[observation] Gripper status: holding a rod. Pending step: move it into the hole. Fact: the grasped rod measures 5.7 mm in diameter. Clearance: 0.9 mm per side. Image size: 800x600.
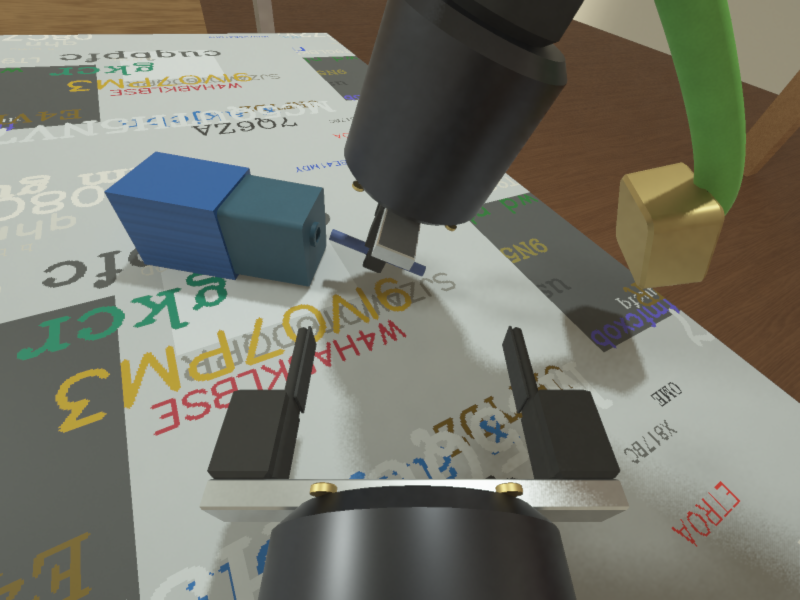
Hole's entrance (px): (318, 234)
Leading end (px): (330, 234)
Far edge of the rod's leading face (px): (331, 234)
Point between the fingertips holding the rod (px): (373, 262)
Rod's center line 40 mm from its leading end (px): (406, 264)
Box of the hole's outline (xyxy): [315, 227, 320, 242]
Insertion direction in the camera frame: [-0.98, -0.17, 0.01]
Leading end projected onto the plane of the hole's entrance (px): (318, 232)
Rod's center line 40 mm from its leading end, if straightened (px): (412, 248)
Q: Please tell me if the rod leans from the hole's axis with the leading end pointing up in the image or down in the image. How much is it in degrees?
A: Up, 12°
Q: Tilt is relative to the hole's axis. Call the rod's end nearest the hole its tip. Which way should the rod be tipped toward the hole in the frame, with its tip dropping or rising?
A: dropping
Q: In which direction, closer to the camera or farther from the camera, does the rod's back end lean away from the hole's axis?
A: Farther
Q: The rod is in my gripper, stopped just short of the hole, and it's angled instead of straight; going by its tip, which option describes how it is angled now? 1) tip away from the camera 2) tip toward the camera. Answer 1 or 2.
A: 2
